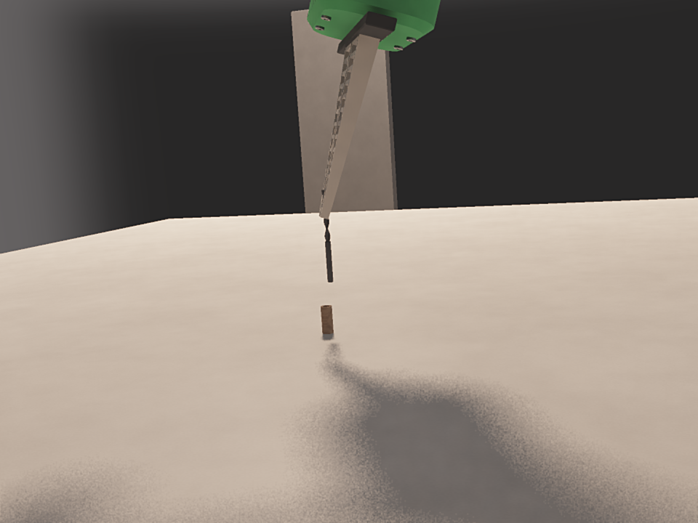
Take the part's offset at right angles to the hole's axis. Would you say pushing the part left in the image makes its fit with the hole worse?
No

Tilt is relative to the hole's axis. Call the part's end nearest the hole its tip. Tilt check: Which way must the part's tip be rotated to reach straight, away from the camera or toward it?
The tip must be rotated 5° toward the camera.

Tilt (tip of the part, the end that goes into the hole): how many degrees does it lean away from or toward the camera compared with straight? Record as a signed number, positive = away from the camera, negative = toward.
5°

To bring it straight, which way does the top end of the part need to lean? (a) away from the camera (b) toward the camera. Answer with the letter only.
a
